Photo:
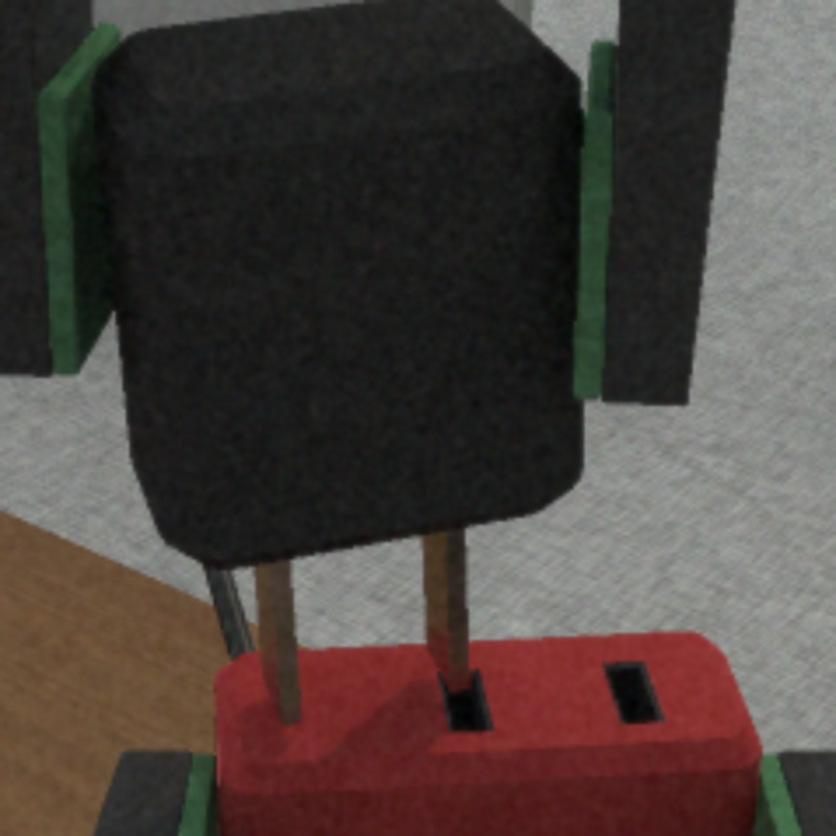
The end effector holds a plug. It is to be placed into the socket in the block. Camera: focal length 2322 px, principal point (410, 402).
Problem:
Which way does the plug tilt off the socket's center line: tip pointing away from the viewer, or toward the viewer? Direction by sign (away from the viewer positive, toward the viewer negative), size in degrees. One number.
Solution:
0.7

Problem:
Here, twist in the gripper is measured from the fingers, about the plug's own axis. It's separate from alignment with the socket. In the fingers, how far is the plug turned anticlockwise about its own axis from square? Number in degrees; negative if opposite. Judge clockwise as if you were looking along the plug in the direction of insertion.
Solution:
21.7

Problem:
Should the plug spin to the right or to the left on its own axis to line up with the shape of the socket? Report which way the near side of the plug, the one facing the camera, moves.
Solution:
left

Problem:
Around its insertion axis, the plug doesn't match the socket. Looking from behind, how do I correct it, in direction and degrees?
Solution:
Clockwise by 10.0°

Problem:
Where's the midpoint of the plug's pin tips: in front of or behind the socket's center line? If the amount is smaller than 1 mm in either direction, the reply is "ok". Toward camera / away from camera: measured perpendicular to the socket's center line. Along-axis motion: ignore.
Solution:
in front

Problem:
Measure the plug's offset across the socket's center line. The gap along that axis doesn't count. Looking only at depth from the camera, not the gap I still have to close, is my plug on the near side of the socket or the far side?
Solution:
It's on the near side.

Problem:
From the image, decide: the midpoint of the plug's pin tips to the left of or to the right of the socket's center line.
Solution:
left

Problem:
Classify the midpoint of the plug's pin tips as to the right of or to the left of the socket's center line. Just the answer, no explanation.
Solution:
left

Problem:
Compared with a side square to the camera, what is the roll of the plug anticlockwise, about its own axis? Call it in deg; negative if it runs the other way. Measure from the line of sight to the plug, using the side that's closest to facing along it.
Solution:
13.5

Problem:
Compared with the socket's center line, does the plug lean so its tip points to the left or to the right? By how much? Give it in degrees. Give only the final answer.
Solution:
2.8° right

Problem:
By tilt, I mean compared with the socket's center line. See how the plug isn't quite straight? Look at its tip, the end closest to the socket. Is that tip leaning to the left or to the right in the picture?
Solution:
Right
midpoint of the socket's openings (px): (549, 696)
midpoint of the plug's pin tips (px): (365, 687)
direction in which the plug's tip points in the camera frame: [0.04, 0.88, 0.47]
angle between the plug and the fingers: 4.6°
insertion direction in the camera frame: [-0.01, 0.89, 0.46]
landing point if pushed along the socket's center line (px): (365, 701)
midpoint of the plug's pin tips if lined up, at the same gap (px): (549, 681)
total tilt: 2.9°
